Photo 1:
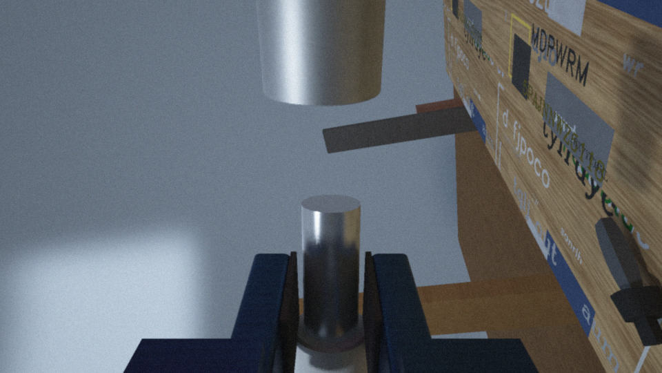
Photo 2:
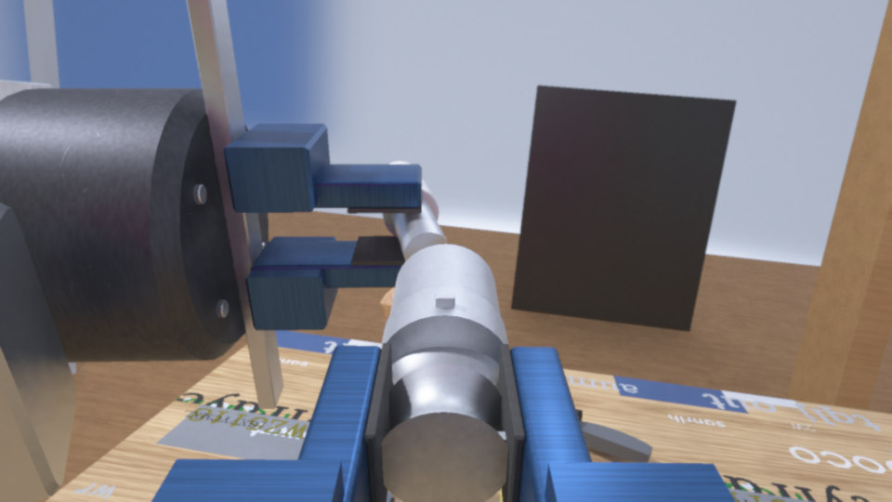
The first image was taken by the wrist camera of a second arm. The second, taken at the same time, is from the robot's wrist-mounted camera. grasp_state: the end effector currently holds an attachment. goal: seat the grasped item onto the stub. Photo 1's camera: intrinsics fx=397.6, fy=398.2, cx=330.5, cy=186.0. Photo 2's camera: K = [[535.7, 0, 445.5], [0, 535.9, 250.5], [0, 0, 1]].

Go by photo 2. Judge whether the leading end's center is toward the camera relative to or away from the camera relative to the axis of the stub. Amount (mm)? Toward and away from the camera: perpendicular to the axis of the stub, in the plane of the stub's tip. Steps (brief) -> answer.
Photo 2: leading end at x=445, y=289, stub at x=427, y=253
Photo 1: leading end at x=322, y=90, stub at x=330, y=203
Let g be the gap along the axis, d the offset away from photo 2's camera, and s the offset to the right in photo 2
s ≈ 0.7 mm
In photo 2 it looks 9.1 mm out along the axis: 0.45 g + 0.89 d = 9.1
In photo 1 it looks 22.2 mm out along the axis: 0.95 g + 0.1 d + 0.29 s = 22.2
Solving: g = 23.3 mm, d = -1.6 mm
Final answer: 1.6 mm toward
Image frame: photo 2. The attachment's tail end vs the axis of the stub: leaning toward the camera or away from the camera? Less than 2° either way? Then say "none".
Toward
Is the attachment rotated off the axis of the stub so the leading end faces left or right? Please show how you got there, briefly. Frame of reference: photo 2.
Leading end at x=445, y=289
50 mm back along its center line: x=443, y=453
If it were straight, that would be at x=513, y=448
The difference has a component of 65.9 px left
At about 6.77 px/mm, that's 65.9 / 6.77 = 9.7 mm
Its tail end leans asin(9.7 / 50) = 11° that way, so its leading end points right
Final answer: Right
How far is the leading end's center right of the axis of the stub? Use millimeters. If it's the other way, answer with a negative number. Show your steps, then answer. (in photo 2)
Leading end at x=445, y=289, stub at x=427, y=253
Gap along the axis ≈ 23.3 mm
Pushed straight on, it lands at x=428, y=248
Its miss has a component of 2.6 px right
Scale that way ≈ 3.69 px/mm
Offset = 2.6 / 3.69 = 0.7 mm
Final answer: 0.7
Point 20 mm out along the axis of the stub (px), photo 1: x=330, y=107
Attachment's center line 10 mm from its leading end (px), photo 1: x=321, y=36
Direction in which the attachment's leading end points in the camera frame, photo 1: [0.00, 0.89, 0.46]
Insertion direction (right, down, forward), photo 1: [0.00, 0.96, 0.26]
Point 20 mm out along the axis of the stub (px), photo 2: x=442, y=288
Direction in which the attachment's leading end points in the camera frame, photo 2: [0.00, -0.42, 0.91]
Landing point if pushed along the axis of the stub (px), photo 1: x=322, y=202
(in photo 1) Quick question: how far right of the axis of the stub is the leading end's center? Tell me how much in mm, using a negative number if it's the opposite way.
-1.7
